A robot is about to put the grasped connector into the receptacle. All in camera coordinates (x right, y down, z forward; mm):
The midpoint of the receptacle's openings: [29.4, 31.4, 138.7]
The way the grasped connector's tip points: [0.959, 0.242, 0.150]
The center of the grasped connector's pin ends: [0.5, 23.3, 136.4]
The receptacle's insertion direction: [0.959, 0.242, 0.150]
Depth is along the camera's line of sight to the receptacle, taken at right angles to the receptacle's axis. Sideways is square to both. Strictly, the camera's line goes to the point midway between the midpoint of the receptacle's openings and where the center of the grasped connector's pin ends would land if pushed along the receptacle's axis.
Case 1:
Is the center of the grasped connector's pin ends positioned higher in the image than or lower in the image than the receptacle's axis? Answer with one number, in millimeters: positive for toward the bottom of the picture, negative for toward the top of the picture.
-1
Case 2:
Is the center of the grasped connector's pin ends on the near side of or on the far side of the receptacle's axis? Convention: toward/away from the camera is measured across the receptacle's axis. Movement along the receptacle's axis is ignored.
Far side
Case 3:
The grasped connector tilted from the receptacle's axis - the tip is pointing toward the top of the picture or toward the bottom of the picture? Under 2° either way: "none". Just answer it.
none
